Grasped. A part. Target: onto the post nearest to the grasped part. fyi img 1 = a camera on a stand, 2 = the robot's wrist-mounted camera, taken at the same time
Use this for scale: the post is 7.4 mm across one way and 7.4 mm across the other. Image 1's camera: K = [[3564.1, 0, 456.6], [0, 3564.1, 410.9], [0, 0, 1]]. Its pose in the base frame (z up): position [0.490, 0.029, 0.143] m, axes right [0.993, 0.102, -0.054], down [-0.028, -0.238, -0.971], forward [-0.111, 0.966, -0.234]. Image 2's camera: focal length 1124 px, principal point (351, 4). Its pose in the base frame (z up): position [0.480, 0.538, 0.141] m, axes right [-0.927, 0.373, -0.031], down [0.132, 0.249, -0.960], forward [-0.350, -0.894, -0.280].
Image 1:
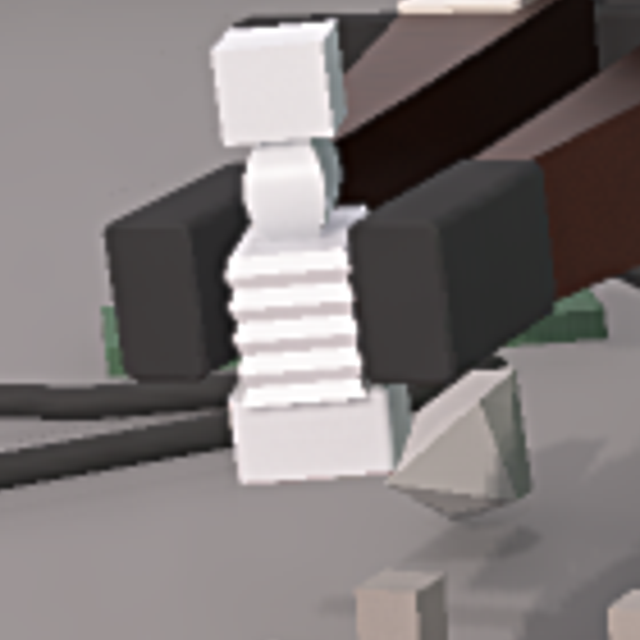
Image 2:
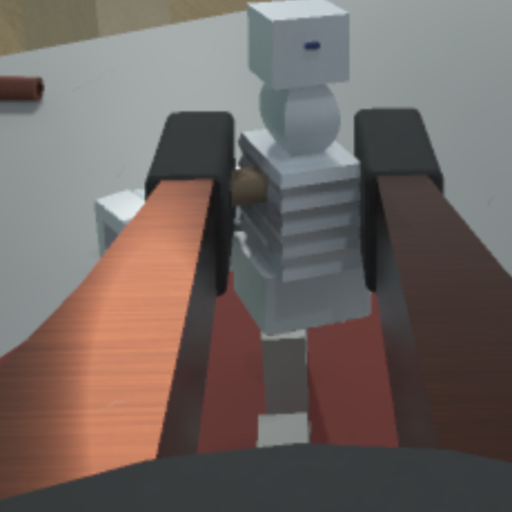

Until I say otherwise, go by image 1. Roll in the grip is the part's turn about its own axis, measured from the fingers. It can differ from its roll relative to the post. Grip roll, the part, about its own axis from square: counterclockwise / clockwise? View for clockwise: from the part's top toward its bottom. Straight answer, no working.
Counterclockwise
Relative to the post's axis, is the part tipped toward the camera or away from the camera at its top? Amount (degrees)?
Toward, 2 deg
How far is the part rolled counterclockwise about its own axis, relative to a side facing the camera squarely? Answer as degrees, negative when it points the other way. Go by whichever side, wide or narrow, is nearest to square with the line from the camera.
-9
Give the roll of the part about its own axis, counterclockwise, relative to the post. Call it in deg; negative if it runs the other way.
19
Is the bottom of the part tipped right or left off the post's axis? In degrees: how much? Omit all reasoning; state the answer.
Right, 3 deg
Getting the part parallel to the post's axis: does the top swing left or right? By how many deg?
Right, 3 deg
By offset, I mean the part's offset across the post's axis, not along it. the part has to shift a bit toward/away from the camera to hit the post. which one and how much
away, 6.1 mm
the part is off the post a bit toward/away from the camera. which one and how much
toward, 6.1 mm
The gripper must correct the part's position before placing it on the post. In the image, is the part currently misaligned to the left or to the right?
To the left
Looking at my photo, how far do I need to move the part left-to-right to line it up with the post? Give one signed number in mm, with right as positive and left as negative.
+7.0 mm
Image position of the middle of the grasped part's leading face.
(327, 456)
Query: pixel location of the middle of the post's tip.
(399, 581)
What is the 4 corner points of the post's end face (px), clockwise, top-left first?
(354, 588), (384, 569), (444, 574), (416, 593)
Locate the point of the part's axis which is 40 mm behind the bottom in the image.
(281, 89)
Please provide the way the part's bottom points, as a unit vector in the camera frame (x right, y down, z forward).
[0.11, 0.96, 0.27]
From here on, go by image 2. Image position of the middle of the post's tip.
(282, 429)
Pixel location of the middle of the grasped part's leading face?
(300, 301)
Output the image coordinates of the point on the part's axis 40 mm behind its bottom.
(297, 46)
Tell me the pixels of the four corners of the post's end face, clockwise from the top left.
(258, 415), (307, 412), (308, 444), (257, 447)
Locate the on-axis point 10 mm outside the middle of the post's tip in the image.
(279, 371)
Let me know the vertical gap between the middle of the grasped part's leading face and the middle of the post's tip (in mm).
16.0 mm
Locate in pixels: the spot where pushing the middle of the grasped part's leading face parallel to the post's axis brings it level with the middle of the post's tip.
(305, 392)
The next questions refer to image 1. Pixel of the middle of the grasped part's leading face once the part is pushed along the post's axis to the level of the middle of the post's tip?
(336, 601)
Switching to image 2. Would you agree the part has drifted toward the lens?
No
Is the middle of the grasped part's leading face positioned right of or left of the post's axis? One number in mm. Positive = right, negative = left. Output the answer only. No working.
3.7
